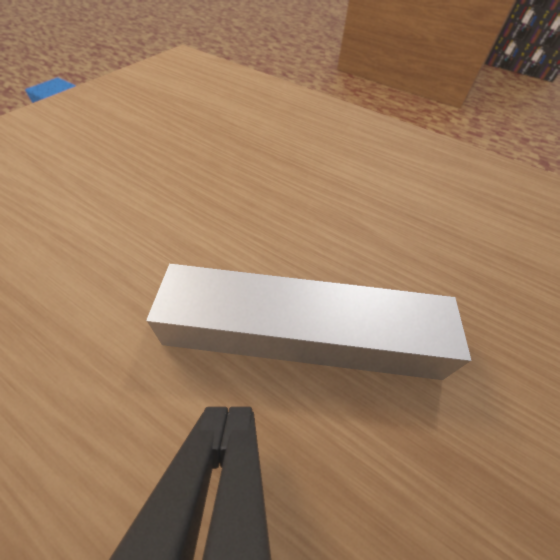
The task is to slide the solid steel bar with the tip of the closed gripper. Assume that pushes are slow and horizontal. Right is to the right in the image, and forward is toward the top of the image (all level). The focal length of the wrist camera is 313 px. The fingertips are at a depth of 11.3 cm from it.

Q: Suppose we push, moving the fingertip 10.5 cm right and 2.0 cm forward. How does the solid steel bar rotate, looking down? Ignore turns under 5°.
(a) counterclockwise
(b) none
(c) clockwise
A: b

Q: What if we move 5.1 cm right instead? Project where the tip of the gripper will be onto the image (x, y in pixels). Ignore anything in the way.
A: (368, 416)

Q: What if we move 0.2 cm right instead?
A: (232, 415)
